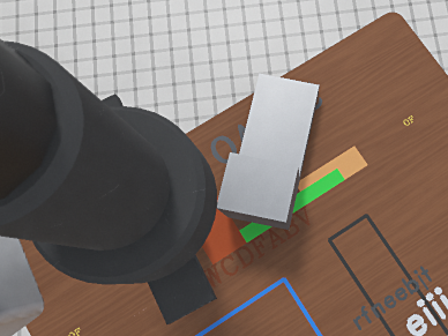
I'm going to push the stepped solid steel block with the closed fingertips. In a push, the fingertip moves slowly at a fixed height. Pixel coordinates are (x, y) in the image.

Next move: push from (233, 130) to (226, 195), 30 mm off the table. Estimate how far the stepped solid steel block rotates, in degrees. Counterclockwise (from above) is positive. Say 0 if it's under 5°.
35
